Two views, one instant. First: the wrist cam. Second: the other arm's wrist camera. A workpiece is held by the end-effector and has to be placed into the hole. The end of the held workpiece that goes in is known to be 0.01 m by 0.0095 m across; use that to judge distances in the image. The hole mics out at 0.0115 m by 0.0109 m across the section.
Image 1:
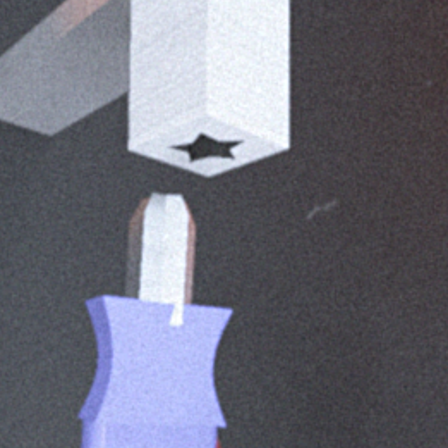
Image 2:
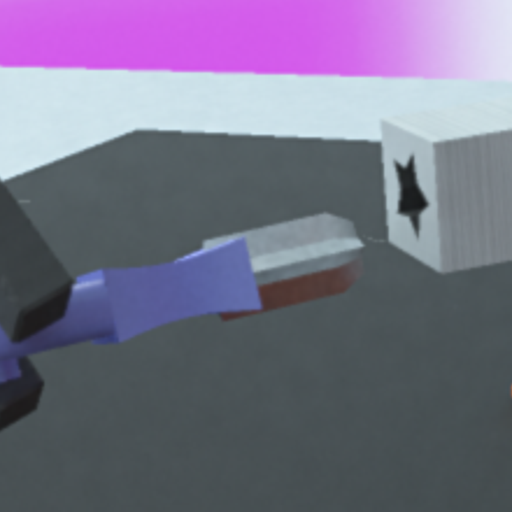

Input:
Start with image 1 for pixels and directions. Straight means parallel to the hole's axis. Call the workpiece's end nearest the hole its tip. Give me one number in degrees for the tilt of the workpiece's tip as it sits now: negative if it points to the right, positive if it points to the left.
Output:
-3°
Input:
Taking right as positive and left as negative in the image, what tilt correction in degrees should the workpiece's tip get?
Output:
-3°
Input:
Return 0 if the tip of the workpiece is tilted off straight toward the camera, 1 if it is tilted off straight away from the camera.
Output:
0
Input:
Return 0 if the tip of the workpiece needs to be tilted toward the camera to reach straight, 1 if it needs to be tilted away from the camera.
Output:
1
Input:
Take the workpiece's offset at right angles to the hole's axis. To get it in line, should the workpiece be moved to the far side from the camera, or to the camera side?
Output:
To the camera side, 2.8 mm.
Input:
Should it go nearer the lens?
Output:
Yes
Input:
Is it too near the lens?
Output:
No
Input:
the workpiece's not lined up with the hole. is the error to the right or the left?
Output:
to the left
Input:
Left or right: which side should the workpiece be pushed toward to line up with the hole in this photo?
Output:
right
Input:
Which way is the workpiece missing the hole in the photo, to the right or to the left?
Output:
It's missing it to the left.
